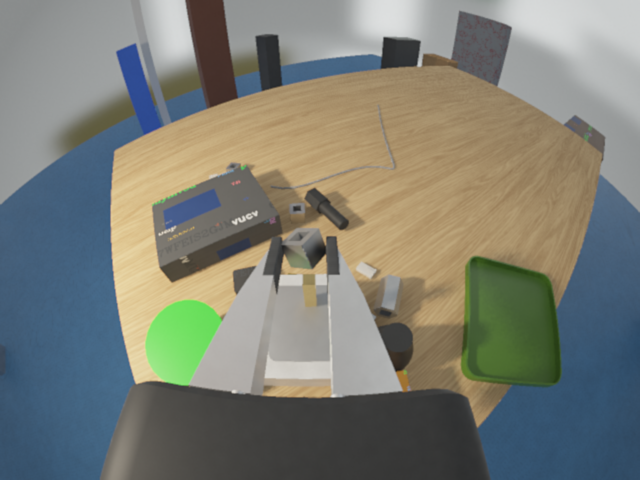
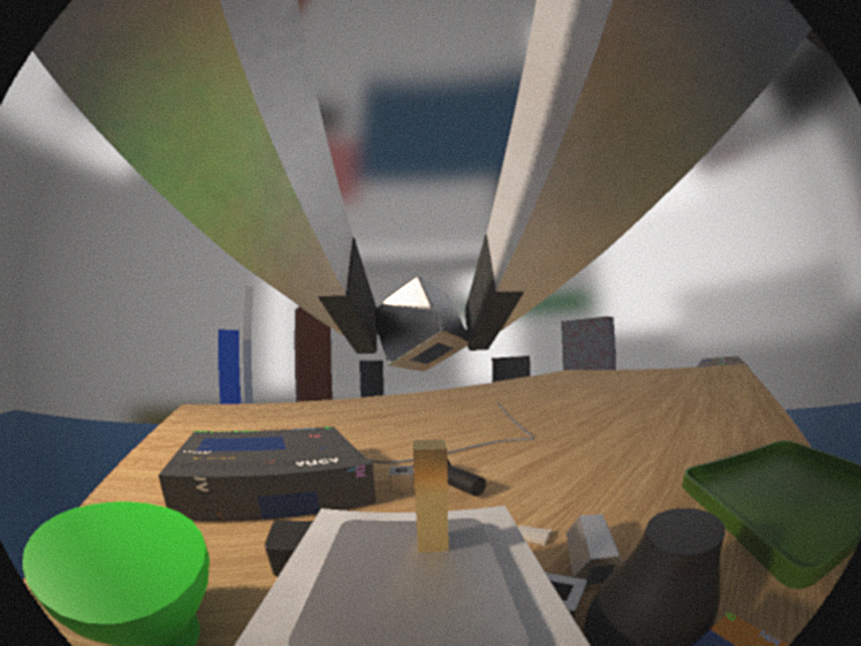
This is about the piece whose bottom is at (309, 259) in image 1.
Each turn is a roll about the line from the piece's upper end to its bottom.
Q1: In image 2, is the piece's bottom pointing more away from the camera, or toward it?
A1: toward
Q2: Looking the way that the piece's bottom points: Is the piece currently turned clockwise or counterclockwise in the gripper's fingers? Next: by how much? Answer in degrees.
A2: 34° clockwise
